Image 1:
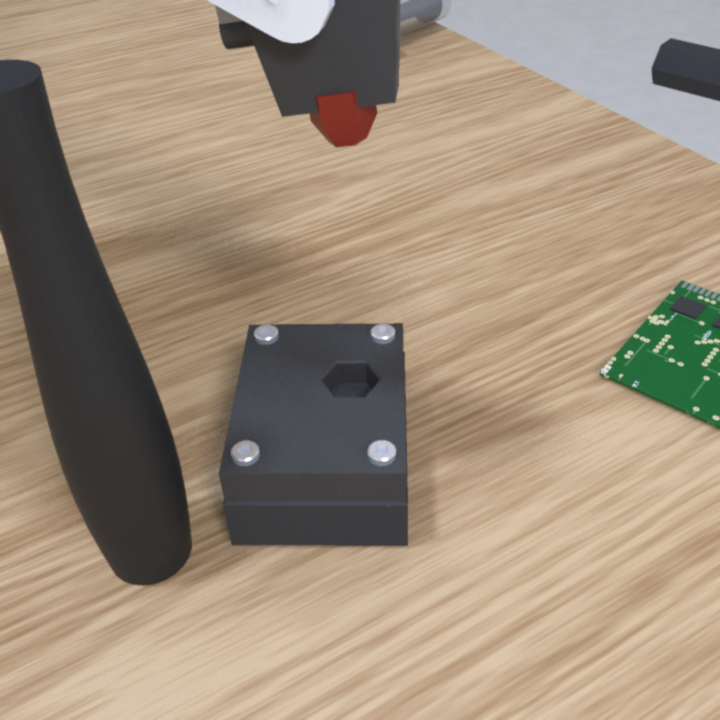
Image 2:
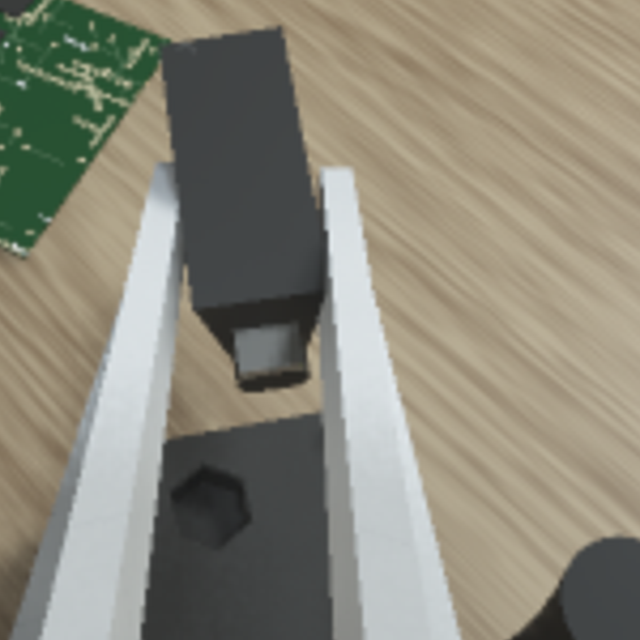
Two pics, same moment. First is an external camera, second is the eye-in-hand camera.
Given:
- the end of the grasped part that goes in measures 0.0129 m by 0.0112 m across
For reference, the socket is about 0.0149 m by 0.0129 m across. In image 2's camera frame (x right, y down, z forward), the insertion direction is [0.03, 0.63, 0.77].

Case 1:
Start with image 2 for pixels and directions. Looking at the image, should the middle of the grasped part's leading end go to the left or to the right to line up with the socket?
left

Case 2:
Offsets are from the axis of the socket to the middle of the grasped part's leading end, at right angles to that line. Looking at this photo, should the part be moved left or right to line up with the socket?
It should be moved left.

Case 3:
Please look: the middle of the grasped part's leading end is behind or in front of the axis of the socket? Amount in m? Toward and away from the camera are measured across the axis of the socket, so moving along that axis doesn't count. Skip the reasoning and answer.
0.004 m behind

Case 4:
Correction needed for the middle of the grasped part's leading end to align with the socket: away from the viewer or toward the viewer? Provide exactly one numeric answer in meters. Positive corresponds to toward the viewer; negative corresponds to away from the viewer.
0.004

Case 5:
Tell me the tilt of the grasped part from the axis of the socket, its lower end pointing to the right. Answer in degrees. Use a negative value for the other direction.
4

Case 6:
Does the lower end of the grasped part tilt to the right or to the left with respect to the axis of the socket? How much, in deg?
4° right

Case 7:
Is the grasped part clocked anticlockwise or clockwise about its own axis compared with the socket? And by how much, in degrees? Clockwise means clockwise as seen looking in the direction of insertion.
4° clockwise

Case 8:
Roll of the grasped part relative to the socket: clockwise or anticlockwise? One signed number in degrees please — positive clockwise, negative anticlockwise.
4

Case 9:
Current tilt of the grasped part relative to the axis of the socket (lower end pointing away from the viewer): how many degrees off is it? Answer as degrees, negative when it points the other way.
9
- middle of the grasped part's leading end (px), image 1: [347, 140]
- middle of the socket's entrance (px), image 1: [350, 378]
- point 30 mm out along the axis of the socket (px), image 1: [345, 282]
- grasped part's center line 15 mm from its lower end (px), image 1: [334, 60]
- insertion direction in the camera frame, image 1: [0.03, 0.75, 0.66]
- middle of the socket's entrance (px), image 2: [209, 506]
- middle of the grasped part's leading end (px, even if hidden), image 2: [260, 297]
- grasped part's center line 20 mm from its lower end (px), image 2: [251, 241]
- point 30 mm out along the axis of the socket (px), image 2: [208, 439]
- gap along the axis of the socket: 0.069 m
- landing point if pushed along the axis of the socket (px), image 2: [250, 484]
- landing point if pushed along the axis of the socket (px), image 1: [359, 400]
